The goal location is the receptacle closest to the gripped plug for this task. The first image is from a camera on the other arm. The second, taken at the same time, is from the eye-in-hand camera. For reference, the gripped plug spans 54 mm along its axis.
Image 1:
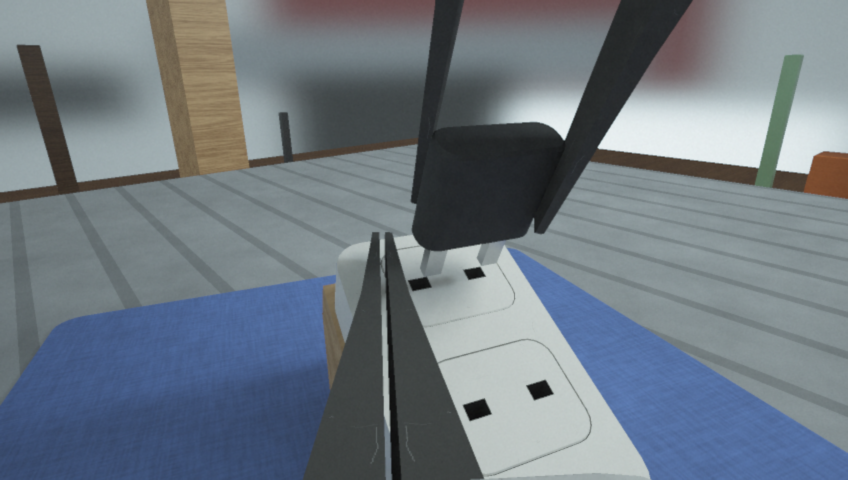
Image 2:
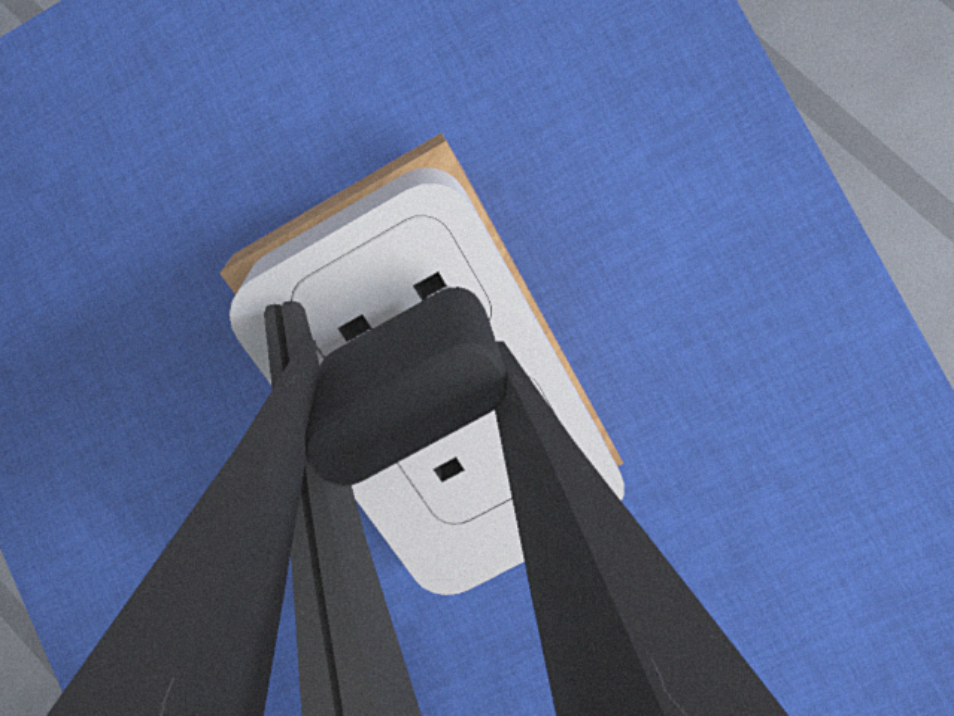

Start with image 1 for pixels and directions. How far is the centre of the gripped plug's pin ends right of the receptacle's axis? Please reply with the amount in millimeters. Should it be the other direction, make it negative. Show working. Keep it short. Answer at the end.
Tip at [458, 266], receptacle at [447, 278]
Gap along the axis ≈ 7.7 mm
Pushed straight in, it lands at [454, 280]
Its miss has a component of 6.7 px right
Scale that way ≈ 2.76 px/mm
Offset = 6.7 / 2.76 = 2.4 mm
Answer: +2.4
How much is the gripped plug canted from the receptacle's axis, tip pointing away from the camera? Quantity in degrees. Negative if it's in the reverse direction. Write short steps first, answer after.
If it were straight, the gripped plug would be seen about 44° from end-on
It's seen about 44° from end-on
Its tail end leans 44 - 44 = 0°
Answer: 0
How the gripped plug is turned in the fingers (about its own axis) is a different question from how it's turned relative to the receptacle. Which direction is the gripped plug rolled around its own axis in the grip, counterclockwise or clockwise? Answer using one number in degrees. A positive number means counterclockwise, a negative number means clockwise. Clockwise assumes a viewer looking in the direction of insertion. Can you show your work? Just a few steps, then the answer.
Across its tip, its midline runs from [421, 273] to [493, 260]
Square in the fingers, that would run from [419, 257] to [498, 276]
So it's rolled about 31° counterclockwise
Answer: +31
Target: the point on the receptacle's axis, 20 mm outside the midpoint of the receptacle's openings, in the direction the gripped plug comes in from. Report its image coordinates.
[459, 240]
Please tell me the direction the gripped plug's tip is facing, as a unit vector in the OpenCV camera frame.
[-0.16, 0.69, 0.70]
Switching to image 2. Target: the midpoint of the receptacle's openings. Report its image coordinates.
[392, 308]
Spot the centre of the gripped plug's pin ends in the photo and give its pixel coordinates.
[402, 319]
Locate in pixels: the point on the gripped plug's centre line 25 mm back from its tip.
[403, 358]
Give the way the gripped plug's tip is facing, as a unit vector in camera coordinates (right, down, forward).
[-0.09, -0.38, 0.92]
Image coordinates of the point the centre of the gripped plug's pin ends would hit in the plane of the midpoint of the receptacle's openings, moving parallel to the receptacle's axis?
[402, 309]
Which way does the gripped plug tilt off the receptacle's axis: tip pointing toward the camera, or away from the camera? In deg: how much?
0°
